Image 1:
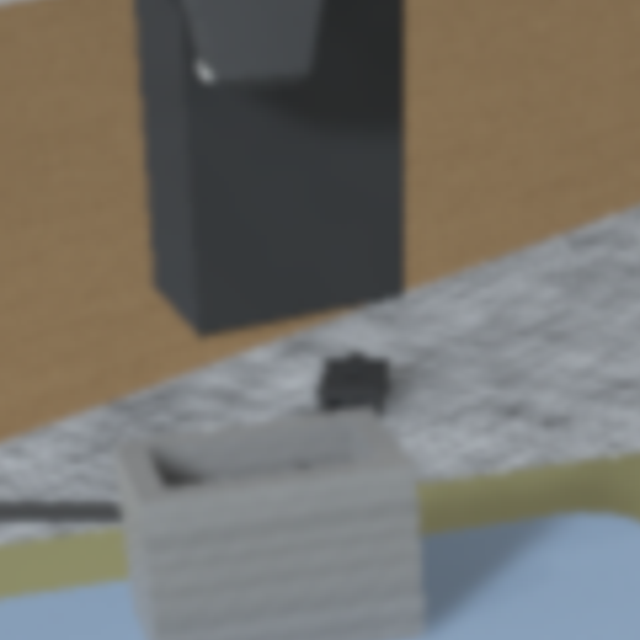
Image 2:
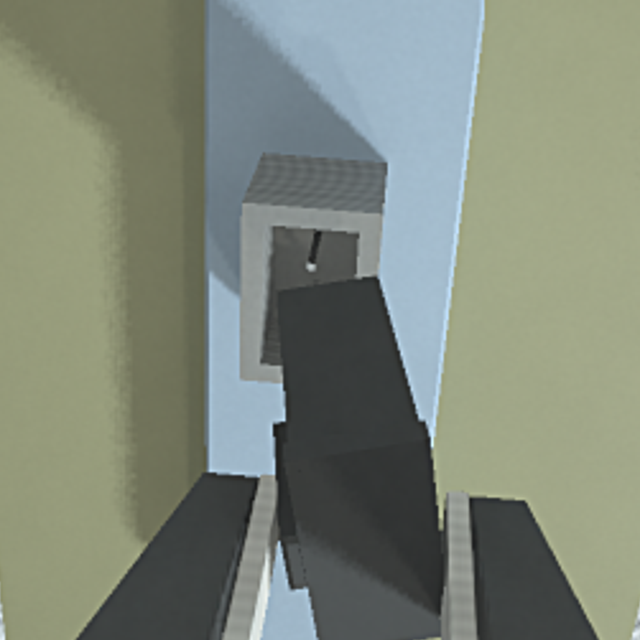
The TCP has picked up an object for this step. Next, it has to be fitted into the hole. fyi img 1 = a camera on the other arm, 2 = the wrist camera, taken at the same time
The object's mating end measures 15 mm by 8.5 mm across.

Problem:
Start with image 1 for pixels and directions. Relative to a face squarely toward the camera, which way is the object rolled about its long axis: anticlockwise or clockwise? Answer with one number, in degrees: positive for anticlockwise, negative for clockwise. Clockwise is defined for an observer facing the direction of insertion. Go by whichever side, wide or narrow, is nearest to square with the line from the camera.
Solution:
22
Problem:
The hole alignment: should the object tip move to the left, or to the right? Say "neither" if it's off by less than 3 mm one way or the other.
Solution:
neither
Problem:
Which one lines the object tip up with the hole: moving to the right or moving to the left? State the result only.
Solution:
Left
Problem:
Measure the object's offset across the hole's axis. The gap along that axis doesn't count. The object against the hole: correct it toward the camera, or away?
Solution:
away
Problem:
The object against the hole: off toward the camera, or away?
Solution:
toward the camera
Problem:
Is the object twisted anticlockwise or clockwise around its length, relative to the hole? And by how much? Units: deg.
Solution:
11 degrees anticlockwise
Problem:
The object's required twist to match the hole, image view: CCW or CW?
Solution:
CW
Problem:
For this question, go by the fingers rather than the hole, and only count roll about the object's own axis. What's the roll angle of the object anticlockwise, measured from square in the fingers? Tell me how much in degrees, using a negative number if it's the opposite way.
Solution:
11
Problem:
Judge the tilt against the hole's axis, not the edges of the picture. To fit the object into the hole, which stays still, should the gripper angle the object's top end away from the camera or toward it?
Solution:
Angle the top end 9 degrees away from the camera.
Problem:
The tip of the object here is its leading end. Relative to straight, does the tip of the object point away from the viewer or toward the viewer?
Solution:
away
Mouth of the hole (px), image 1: (260, 453)
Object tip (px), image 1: (278, 295)
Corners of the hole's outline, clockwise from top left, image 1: (144, 447), (349, 419), (379, 458), (164, 489)
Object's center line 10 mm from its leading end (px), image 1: (274, 154)
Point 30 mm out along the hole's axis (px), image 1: (221, 22)
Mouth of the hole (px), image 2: (307, 300)
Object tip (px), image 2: (338, 358)
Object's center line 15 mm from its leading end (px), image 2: (357, 464)
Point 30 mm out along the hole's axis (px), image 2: (264, 501)
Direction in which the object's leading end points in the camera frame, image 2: [-0.11, -0.43, 0.90]
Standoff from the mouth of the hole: 13 mm
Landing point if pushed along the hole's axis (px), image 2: (348, 290)
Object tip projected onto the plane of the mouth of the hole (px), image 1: (292, 467)
